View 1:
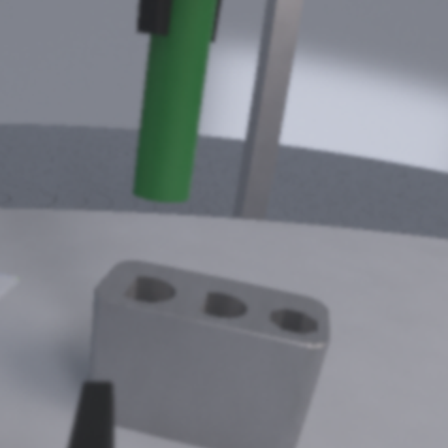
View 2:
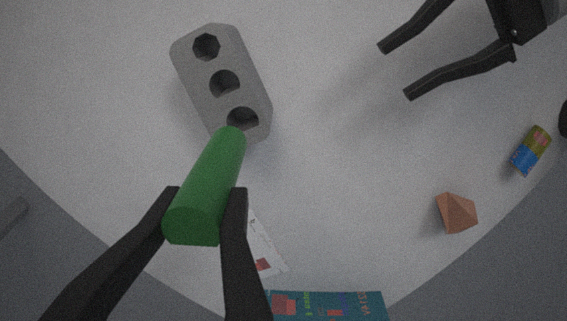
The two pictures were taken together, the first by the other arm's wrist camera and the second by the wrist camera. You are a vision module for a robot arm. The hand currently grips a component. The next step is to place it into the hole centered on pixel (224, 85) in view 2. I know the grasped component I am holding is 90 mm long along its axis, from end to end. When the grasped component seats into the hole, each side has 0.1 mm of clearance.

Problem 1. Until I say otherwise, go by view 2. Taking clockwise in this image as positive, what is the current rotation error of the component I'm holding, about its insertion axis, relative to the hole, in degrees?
+23°

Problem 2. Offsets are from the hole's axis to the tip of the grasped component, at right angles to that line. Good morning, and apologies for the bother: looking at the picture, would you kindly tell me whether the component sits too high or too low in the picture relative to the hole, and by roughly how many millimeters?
Too low, by 30 mm

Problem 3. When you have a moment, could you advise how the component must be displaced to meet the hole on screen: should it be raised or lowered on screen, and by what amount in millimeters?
Raised, 30 mm
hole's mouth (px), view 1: [219, 304]
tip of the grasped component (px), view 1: [160, 194]
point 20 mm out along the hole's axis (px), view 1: [227, 260]
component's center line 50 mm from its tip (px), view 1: [175, 69]
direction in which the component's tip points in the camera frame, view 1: [-0.12, 0.86, 0.49]
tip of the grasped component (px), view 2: [229, 143]
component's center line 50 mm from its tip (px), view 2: [211, 181]
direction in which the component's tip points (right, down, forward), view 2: [0.00, -0.42, 0.91]
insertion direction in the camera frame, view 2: [0.00, -0.42, 0.91]
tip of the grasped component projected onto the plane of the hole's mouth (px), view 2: [238, 123]
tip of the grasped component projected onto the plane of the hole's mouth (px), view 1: [149, 285]
